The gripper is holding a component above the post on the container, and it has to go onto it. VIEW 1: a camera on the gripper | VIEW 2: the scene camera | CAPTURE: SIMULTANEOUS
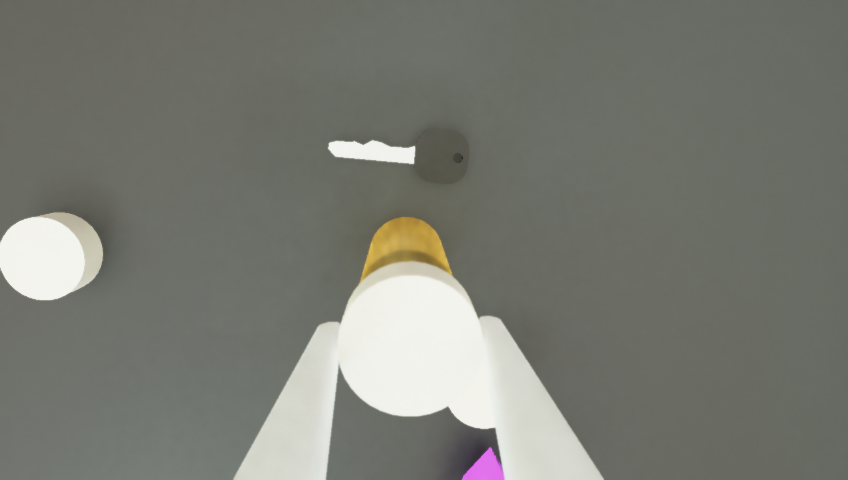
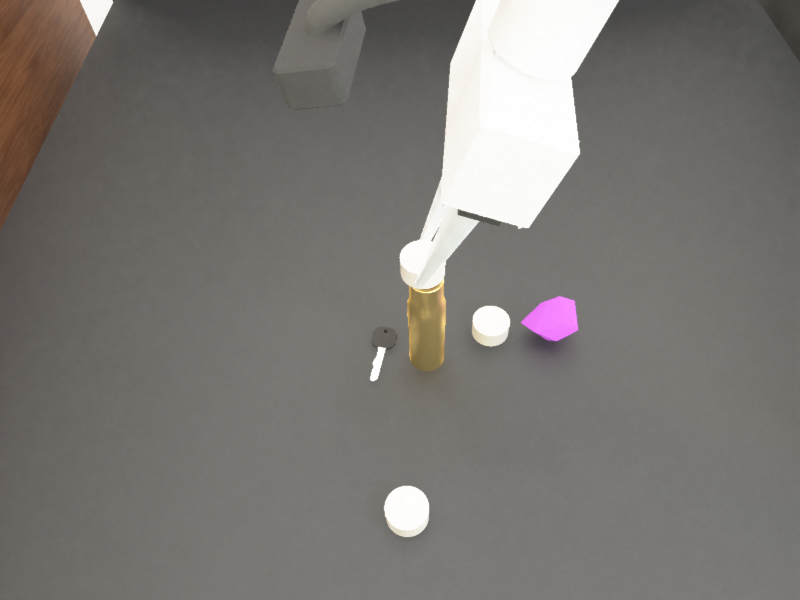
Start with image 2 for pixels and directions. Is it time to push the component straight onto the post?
No. Move the component 3 mm right and 1 mm to the near side. Then push it straight on.
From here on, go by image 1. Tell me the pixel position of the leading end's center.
(409, 326)
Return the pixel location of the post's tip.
(408, 328)
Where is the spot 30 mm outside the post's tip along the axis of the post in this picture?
(409, 368)
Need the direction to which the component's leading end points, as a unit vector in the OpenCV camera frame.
[-0.03, -0.16, 0.99]
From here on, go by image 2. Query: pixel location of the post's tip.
(426, 278)
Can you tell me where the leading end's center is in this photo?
(422, 271)
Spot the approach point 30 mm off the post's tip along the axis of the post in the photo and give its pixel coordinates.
(426, 251)
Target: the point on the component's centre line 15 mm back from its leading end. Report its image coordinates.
(422, 258)
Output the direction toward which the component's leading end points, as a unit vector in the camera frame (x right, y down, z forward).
[0.04, 0.59, 0.81]
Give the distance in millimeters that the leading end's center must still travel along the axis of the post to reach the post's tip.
7 mm
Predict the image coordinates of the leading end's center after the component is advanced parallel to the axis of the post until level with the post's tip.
(422, 277)
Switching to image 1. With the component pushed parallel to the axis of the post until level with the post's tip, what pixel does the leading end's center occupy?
(409, 318)
